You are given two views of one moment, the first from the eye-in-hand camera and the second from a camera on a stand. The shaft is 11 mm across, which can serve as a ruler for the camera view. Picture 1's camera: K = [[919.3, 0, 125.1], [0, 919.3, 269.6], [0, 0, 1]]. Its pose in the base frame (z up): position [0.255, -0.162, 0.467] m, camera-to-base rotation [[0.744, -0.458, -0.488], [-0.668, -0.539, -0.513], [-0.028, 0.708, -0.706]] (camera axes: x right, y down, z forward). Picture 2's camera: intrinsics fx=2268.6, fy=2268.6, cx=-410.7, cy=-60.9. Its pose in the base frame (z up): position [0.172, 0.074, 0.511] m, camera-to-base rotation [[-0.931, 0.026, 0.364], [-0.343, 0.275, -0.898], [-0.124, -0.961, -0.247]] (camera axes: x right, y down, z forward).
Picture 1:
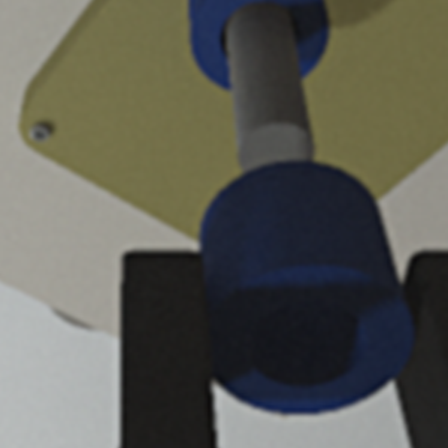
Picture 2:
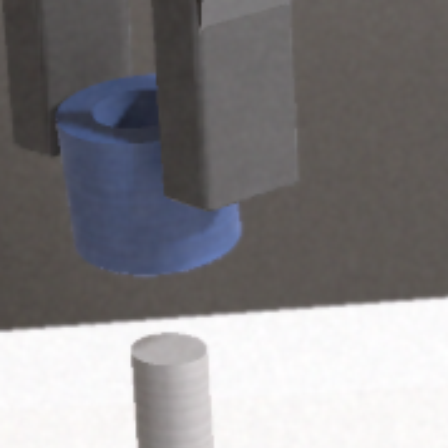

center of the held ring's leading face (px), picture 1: (289, 235)
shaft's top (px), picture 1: (276, 154)
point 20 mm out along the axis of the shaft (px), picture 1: (290, 252)
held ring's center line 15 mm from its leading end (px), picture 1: (301, 313)
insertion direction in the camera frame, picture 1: [0.03, -0.71, 0.71]
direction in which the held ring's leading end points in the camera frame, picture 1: [0.05, -0.64, 0.77]
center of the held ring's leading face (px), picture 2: (157, 237)
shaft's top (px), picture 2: (168, 348)
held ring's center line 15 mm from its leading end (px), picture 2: (144, 142)
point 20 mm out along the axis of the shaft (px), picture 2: (160, 220)
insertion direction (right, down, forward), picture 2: [0.12, 0.96, 0.25]
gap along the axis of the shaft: 17.6 mm
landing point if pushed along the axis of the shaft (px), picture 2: (164, 350)
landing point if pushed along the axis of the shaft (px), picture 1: (277, 150)
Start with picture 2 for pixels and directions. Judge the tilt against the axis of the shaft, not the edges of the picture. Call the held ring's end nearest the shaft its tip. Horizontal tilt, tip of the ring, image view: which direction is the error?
Right
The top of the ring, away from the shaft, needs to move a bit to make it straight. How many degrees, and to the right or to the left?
3° to the right
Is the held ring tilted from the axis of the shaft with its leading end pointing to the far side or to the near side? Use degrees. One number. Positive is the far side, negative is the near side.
4
